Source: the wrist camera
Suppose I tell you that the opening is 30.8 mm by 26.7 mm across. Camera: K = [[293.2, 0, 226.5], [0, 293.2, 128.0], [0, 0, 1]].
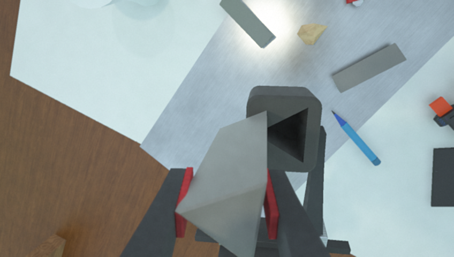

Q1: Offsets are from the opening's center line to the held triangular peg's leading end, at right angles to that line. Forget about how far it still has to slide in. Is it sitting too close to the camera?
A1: Yes
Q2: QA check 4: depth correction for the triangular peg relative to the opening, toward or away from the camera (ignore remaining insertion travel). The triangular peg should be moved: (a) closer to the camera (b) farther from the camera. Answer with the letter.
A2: b
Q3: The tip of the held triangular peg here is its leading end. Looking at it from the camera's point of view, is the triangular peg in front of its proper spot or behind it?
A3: front
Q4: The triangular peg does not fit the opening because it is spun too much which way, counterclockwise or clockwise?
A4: clockwise
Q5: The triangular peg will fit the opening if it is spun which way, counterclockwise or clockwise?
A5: counterclockwise
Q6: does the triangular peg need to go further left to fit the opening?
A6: no
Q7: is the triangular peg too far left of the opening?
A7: yes
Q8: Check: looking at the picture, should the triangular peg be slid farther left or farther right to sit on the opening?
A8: Farther right
